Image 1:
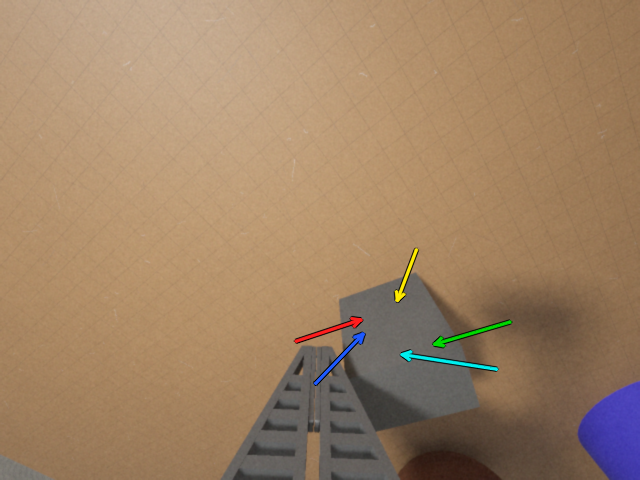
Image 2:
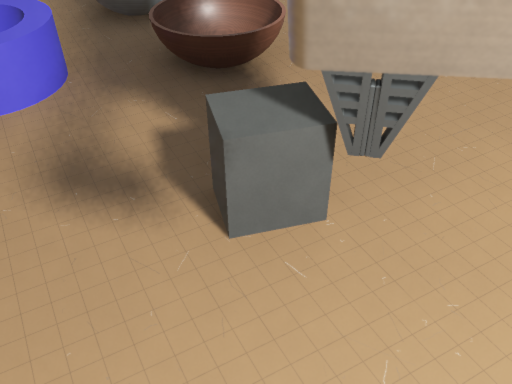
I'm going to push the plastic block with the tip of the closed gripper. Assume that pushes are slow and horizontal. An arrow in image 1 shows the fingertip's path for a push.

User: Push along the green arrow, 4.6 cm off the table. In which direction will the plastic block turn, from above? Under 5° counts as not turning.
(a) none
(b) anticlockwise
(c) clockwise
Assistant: b

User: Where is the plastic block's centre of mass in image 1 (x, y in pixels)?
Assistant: (397, 344)
